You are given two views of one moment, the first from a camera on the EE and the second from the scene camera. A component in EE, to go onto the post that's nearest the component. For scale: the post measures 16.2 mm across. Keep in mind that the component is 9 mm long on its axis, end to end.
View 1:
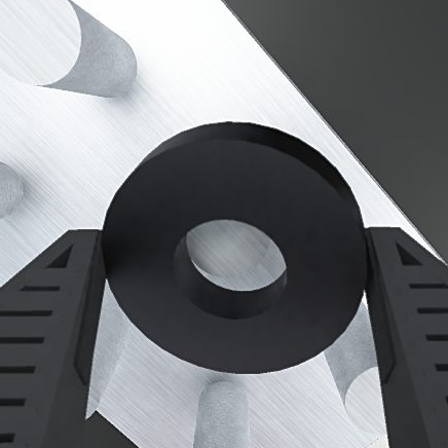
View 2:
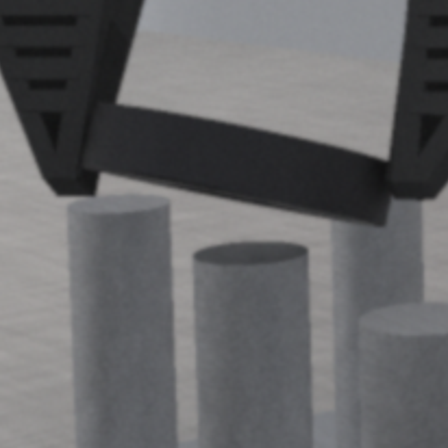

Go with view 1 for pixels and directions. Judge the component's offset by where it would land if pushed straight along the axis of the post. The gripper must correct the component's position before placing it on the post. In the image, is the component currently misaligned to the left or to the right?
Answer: To the right

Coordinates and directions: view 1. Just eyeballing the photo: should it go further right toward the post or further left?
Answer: It should go further left.

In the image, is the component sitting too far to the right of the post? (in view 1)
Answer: Yes

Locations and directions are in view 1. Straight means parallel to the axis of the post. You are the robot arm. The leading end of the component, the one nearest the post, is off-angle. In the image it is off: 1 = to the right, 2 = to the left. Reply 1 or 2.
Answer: 1

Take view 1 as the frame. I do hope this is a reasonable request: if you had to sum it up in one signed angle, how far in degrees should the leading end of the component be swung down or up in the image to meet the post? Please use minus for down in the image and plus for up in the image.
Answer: -15.5°

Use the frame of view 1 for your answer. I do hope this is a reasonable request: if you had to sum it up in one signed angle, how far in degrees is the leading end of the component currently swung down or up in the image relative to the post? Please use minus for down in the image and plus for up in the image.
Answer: +15.5°

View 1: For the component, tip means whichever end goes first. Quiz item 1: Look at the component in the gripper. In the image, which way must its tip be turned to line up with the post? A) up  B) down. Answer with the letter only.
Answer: B
